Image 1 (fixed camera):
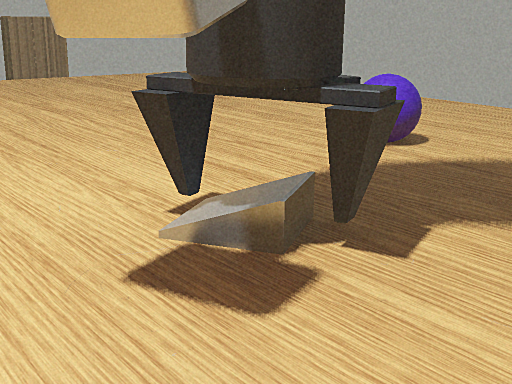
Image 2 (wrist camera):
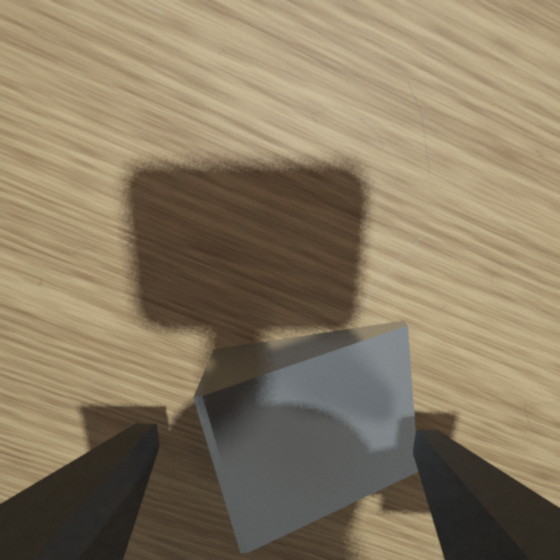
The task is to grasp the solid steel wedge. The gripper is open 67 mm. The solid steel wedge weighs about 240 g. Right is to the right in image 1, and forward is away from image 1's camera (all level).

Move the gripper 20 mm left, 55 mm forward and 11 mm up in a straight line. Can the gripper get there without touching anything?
No
